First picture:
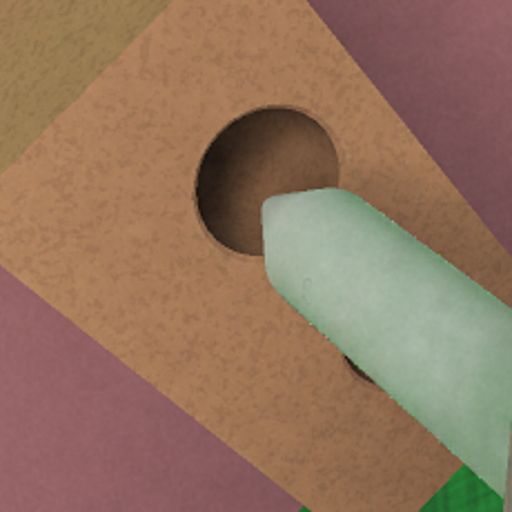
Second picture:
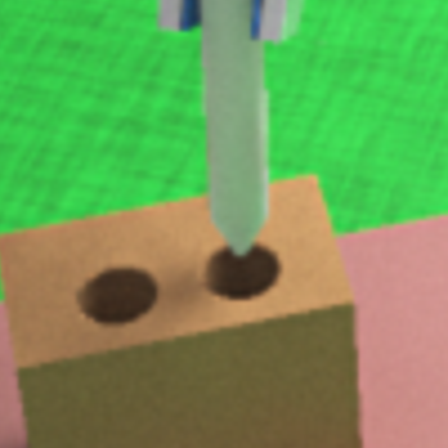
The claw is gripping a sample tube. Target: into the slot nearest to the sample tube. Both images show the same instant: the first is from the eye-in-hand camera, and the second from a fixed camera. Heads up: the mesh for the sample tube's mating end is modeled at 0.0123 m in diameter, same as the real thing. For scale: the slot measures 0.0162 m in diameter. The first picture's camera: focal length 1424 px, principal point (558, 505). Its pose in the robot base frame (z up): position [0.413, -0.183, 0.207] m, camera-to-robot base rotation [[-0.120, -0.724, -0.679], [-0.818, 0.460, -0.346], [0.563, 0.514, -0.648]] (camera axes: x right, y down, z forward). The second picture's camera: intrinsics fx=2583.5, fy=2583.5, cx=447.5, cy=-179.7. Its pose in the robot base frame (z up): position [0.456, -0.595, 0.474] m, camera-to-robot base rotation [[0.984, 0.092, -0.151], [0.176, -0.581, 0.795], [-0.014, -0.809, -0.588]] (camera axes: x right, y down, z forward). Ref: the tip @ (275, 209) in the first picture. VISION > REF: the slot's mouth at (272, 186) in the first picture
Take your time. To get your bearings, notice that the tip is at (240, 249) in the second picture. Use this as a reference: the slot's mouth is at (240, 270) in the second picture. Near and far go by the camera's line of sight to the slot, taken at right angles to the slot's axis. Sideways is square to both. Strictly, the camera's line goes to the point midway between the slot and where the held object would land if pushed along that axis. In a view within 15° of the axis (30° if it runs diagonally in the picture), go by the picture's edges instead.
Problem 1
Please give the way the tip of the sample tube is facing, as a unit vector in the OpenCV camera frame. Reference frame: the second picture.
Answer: [-0.02, 0.81, 0.59]

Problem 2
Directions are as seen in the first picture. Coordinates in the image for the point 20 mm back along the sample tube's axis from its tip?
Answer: (367, 285)

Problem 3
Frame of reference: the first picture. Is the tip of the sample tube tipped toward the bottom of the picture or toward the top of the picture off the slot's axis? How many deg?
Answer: 1° down

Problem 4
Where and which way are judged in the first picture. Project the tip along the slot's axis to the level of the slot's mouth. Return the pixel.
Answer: (257, 194)

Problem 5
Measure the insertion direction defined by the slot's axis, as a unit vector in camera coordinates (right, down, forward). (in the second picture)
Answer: [0.01, 0.81, 0.59]

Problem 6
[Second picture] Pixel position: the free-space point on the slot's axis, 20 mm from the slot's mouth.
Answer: (234, 201)

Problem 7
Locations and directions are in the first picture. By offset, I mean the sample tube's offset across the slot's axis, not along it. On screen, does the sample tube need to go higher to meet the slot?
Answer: Yes

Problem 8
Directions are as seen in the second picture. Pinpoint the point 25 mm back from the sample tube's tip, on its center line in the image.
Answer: (237, 163)

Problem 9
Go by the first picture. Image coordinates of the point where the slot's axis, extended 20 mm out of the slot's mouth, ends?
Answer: (363, 263)

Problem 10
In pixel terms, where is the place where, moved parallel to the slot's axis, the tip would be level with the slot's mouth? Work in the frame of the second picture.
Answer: (241, 264)

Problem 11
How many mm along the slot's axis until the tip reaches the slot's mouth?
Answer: 4 mm

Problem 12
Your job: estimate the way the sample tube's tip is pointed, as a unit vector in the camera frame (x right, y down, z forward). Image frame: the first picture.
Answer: [-0.56, -0.49, 0.67]

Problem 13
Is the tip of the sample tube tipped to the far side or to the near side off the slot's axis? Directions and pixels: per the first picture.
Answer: Far side

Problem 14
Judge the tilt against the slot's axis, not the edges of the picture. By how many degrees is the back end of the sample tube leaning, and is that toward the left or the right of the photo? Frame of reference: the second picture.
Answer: 2°, toward the right.

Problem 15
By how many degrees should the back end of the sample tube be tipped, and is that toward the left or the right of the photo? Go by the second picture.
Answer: 2°, toward the left.
